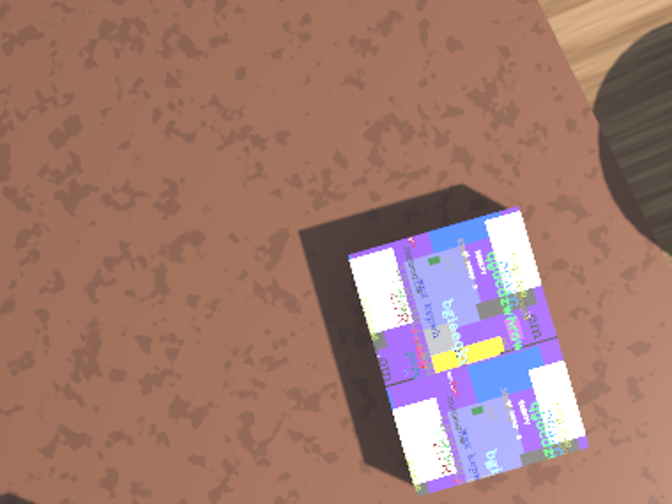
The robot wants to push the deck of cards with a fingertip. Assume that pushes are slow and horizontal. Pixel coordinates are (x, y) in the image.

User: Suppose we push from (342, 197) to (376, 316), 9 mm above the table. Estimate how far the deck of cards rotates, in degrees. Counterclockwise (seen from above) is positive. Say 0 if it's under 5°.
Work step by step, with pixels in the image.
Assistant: In the image, it goes mostly down.
The center of mass is at (466, 349).
The push's line passes left of the center of mass.
Pushing down, left of the center of mass, turns it counterclockwise.
Answer: 18
